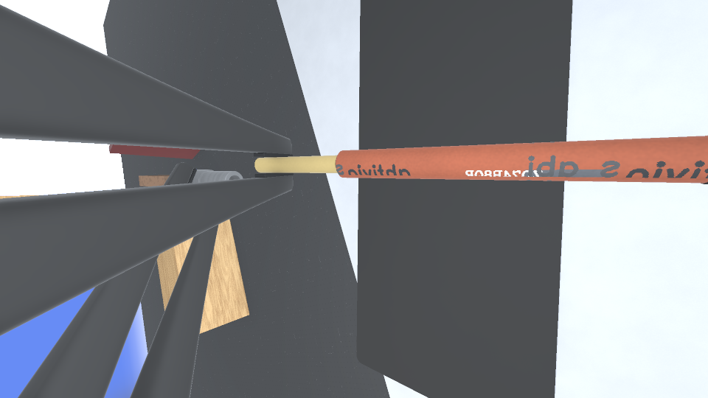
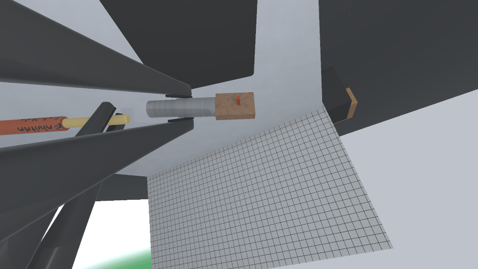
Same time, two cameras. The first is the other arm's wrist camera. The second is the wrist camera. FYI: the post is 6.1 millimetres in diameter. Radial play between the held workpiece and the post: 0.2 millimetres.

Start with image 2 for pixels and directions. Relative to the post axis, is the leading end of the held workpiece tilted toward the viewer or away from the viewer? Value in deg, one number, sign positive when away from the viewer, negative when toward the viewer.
1
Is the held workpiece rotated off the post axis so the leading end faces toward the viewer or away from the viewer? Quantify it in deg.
Away, 1 deg
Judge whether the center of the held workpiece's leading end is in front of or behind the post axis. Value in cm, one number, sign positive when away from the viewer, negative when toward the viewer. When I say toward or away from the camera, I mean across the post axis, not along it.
-0.6
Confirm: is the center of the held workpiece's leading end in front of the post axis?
Yes
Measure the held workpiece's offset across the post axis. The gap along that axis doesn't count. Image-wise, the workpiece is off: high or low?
High
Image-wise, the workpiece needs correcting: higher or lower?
Lower
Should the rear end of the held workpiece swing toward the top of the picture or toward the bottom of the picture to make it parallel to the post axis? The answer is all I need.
Up
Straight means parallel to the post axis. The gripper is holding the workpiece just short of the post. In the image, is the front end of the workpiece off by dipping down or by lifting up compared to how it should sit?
up
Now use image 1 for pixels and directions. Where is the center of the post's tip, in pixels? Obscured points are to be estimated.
[259, 165]
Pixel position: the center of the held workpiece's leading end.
[234, 182]
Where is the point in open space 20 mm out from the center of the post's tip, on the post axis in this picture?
[227, 165]
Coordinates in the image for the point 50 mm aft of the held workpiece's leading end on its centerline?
[168, 180]
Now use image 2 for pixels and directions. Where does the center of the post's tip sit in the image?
[128, 119]
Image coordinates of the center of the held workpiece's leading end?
[150, 109]
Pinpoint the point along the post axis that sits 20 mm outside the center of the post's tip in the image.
[160, 116]
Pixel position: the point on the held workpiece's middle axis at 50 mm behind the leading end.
[234, 106]
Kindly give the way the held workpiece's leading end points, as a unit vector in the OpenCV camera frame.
[-1.00, 0.04, 0.01]
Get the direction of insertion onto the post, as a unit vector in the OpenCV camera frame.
[-1.00, 0.07, -0.01]
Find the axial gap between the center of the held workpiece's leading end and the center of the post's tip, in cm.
1.7 cm
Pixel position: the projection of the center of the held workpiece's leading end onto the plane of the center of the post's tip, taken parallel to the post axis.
[121, 111]
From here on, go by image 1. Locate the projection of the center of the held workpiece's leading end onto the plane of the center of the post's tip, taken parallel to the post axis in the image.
[261, 183]
